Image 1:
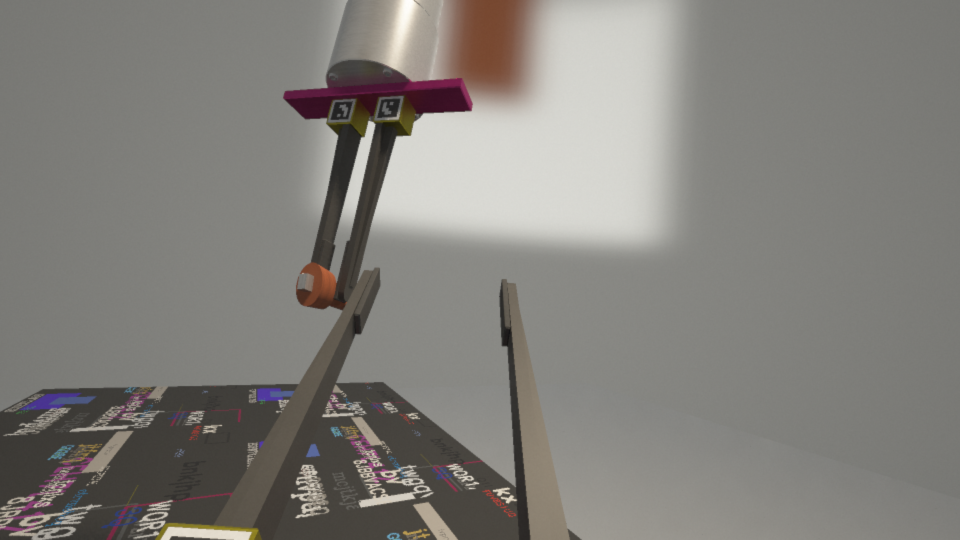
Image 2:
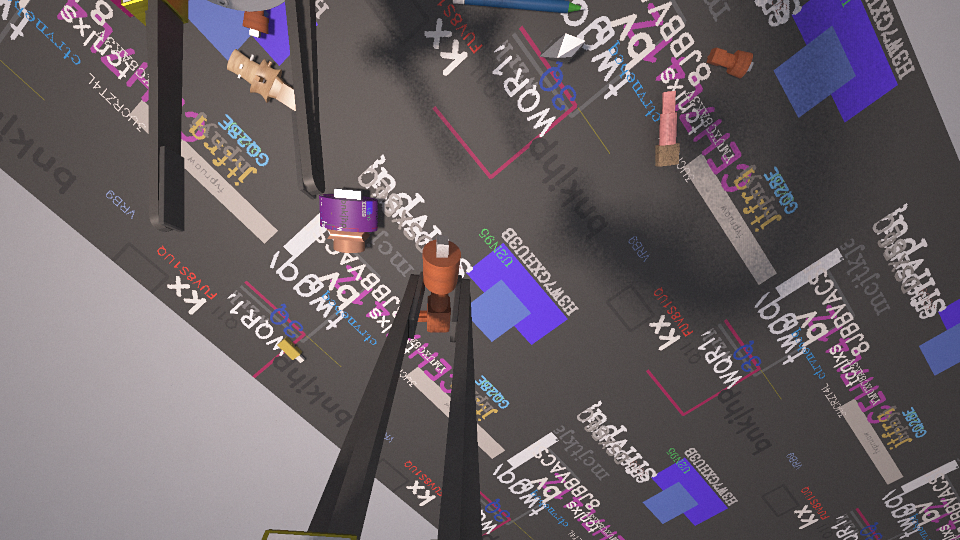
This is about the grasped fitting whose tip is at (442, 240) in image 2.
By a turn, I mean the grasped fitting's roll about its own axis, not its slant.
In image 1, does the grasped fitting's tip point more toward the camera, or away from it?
toward
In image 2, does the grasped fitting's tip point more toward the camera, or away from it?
toward
